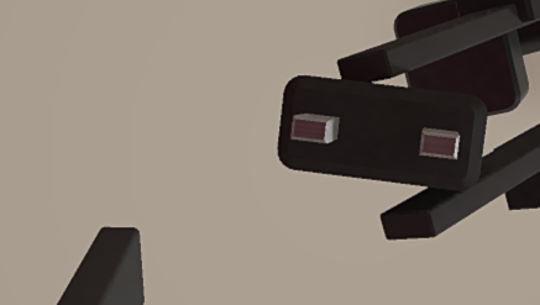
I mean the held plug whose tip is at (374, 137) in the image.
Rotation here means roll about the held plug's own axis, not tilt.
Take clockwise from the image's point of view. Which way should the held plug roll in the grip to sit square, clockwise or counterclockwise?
Counterclockwise
